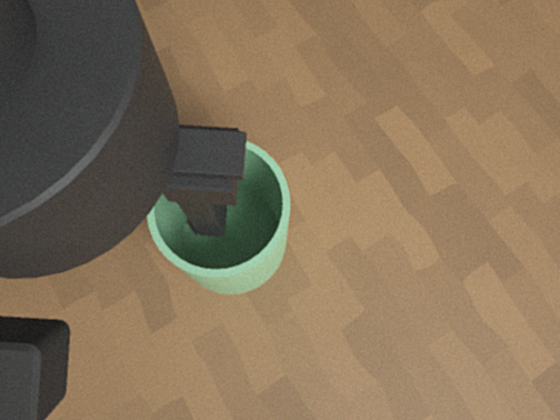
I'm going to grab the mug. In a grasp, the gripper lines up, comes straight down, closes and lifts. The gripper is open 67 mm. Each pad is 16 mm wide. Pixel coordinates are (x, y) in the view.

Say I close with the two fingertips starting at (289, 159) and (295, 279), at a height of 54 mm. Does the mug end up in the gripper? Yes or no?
No
